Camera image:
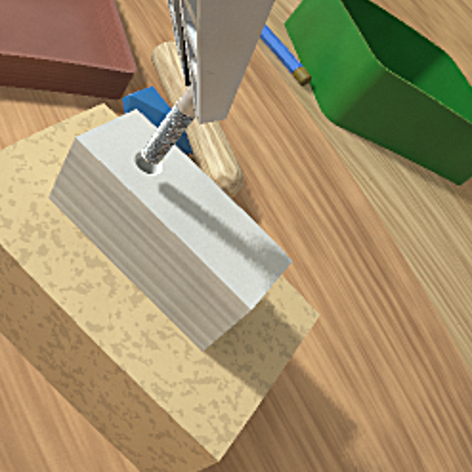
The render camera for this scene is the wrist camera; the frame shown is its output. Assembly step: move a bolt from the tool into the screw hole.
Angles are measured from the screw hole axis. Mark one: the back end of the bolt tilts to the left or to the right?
right

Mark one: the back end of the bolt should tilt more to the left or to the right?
left

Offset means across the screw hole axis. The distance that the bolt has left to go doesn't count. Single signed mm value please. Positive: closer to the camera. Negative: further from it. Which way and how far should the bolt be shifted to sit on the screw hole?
-5

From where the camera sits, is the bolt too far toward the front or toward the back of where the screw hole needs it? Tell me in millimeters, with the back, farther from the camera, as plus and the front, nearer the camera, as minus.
-5 mm
